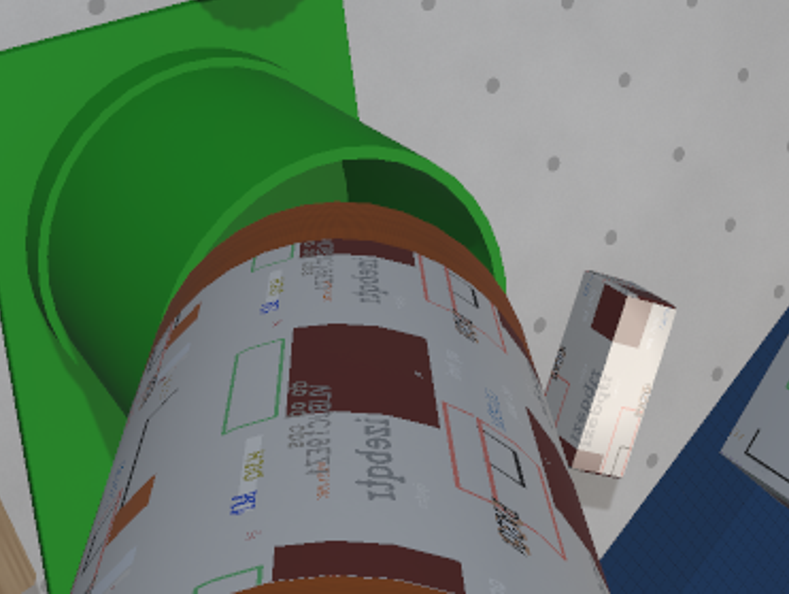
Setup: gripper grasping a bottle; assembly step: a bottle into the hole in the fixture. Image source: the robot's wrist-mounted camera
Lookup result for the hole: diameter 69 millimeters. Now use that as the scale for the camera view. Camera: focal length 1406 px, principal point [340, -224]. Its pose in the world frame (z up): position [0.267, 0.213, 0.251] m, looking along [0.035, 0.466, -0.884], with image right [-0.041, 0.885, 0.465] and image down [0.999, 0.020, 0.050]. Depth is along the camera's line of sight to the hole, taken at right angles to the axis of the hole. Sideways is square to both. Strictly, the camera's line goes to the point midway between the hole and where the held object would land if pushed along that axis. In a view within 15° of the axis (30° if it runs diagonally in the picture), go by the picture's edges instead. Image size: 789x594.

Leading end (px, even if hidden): [340, 390]
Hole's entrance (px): [340, 345]
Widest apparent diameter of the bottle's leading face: 361 px
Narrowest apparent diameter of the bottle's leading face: 358 px
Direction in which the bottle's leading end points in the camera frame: [0.00, 0.00, 1.00]
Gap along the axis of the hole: 15 mm
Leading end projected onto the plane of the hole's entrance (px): [300, 353]
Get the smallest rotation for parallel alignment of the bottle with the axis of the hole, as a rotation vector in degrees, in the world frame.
[-28, 2, 0]
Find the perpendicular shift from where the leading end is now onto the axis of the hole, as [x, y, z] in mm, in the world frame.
[0.0, 8.2, 0.0]
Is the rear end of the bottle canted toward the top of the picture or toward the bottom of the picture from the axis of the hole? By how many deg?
Down, 17.3°
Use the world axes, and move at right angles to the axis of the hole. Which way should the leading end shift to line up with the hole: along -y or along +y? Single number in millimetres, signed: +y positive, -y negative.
8
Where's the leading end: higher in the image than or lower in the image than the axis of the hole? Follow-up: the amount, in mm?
Lower, 6 mm
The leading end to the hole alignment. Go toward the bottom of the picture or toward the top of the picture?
Up
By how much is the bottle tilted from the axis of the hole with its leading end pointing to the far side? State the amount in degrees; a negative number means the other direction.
22.2
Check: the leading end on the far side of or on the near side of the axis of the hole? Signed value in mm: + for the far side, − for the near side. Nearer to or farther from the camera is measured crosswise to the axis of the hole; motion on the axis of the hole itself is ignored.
-6
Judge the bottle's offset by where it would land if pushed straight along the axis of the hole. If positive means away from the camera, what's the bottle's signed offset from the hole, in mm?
-6 mm
